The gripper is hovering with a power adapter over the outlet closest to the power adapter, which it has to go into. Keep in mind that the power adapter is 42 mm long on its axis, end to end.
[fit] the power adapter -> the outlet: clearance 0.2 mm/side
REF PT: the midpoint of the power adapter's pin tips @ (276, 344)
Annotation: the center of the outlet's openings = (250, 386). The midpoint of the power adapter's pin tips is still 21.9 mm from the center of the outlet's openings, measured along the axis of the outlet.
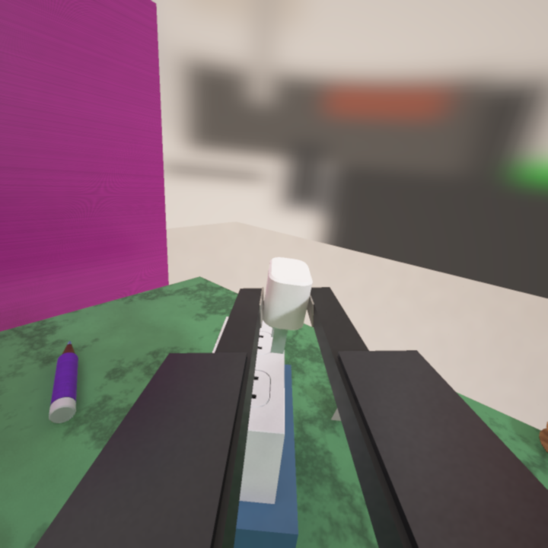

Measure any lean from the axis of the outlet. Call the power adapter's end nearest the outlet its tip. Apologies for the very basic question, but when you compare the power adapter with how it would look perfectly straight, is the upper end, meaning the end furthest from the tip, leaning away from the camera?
No
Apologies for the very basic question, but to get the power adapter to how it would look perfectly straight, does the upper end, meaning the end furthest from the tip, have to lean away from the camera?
Yes
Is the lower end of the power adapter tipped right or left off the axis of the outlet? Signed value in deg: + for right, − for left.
-3
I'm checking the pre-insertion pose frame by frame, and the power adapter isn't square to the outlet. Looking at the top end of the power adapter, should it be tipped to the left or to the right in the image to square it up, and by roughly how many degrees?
To the left, about 3°
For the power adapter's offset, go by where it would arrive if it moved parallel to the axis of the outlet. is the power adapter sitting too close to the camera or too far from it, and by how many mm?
too far from the camera, 6.8 mm
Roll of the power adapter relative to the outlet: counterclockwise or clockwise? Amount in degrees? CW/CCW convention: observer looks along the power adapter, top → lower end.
1 degree counterclockwise
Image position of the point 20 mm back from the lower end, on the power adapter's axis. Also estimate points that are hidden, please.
(282, 310)
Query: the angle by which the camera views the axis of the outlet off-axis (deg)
47
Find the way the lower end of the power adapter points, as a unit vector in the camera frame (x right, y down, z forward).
[-0.14, 0.92, 0.37]
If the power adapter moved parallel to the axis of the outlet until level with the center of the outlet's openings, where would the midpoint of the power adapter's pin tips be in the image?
(272, 379)
